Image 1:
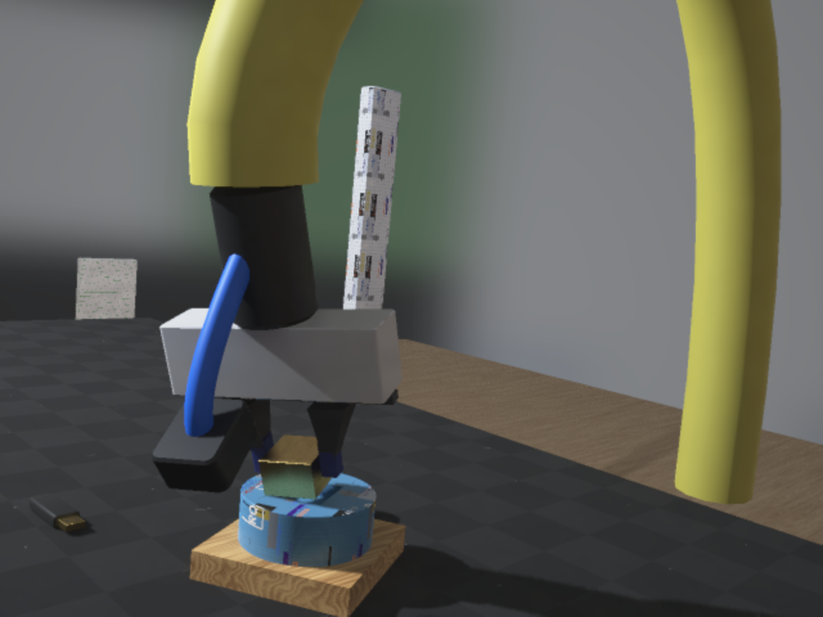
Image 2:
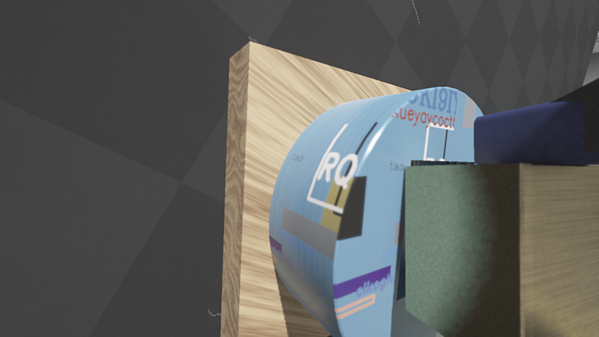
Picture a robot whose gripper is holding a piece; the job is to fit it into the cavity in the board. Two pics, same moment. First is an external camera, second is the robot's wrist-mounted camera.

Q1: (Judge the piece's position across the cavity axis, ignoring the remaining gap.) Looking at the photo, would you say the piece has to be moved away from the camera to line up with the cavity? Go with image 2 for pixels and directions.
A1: Yes
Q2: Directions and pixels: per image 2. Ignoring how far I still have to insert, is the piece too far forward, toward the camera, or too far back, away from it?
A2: It's too far forward.
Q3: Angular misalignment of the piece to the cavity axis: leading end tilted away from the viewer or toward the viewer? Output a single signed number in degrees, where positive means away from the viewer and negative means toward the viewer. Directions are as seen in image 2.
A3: 15
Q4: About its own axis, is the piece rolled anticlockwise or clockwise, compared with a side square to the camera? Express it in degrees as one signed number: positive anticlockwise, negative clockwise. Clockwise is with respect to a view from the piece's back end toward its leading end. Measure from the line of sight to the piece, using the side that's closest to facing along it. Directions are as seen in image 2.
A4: 14
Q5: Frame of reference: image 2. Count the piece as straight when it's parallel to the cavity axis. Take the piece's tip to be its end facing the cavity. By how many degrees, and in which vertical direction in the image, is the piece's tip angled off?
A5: 3° down
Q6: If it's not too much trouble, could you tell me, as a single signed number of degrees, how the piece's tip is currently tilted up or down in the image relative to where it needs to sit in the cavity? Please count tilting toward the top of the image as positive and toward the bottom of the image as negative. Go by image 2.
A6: -3°
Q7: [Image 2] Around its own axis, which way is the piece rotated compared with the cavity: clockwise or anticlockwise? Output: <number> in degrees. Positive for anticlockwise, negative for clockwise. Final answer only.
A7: 0
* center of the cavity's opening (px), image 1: (304, 490)
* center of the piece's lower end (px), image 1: (301, 483)
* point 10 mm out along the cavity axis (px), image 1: (306, 474)
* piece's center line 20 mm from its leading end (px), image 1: (297, 452)
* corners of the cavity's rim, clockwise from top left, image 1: (264, 493), (291, 476), (343, 486), (319, 505)
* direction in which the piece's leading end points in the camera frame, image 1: [0.09, 0.95, 0.29]
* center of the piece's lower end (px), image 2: (455, 231)
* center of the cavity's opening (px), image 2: (440, 223)
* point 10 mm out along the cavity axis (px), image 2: (482, 235)
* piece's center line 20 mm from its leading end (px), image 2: (563, 257)
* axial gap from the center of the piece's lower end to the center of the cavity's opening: 5.7 mm
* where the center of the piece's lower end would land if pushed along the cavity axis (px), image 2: (432, 224)
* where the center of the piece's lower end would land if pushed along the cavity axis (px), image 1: (301, 492)
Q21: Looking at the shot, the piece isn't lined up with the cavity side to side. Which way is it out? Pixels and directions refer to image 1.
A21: Left
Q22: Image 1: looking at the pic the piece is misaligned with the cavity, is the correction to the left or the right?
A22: to the right
